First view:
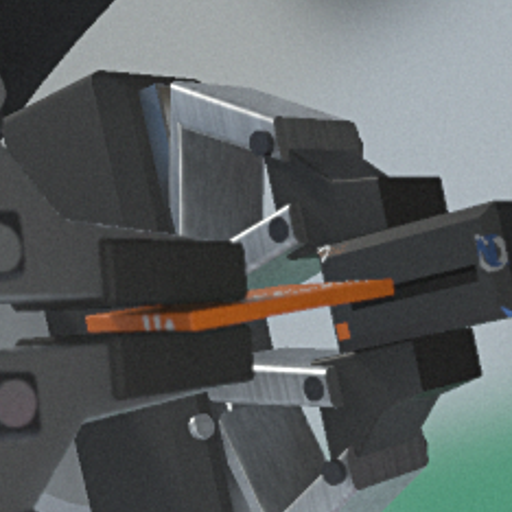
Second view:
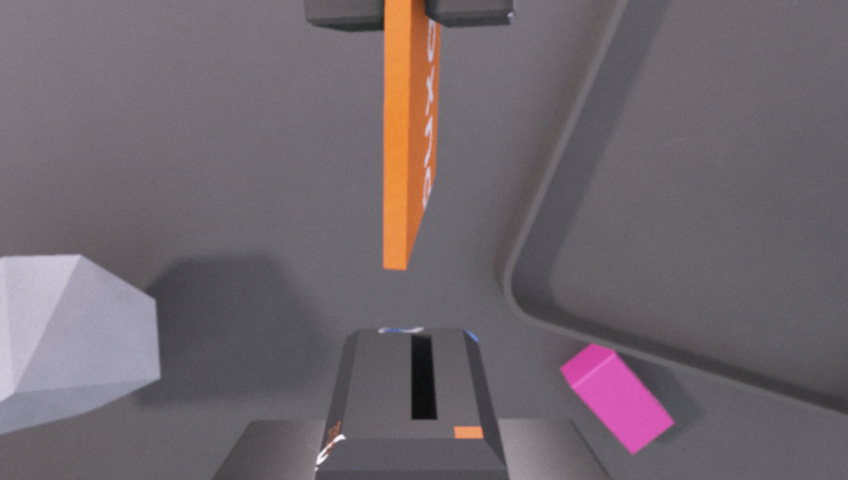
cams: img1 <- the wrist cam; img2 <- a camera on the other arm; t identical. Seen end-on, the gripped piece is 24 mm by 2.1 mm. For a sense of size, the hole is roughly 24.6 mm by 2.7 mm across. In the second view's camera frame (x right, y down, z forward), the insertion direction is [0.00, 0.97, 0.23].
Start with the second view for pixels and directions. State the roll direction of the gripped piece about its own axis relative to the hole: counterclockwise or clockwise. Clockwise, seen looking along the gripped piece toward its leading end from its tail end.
Clockwise
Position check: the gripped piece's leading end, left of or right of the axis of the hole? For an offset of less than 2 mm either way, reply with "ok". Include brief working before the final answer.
Leading end at [412, 217], hole at [422, 371]
Gap along the axis ≈ 18.4 mm
Pushed straight in, it lands at [412, 373]
Its miss has a component of 9.9 px left
Scale that way ≈ 8.67 px/mm
Offset = 9.9 / 8.67 = 1.1 mm
So: ok
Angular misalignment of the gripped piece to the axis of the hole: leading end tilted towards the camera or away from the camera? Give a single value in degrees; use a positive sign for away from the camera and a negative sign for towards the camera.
14
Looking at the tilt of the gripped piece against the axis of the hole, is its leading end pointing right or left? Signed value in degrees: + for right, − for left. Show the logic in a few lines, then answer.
Leading end at [412, 217]
20 mm back along its center line: [416, 33]
If it were straight, that would be at [412, 28]
The difference has a component of 4.8 px right
At about 9.92 px/mm, that's 4.8 / 9.92 = 0.5 mm
Its tail end leans asin(0.5 / 20) = 1° that way, so its leading end points left
So: -1
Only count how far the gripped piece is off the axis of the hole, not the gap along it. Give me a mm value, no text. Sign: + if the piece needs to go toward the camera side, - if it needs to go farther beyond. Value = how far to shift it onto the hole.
-0.6
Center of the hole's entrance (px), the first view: [411, 288]
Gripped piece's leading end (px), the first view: [337, 289]
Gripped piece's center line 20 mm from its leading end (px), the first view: [219, 309]
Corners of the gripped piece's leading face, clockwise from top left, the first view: [284, 285], [393, 278], [395, 294], [286, 298]
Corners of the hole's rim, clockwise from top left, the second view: [411, 334], [431, 334], [437, 419], [411, 419]
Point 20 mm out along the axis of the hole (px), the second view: [422, 201]
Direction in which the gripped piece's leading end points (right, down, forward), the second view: [-0.03, 0.89, 0.46]
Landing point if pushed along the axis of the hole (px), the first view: [406, 282]
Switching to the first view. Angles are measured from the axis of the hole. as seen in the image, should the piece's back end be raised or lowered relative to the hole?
it should be raised.
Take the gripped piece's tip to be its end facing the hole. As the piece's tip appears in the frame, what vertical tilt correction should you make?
Tip tilted down
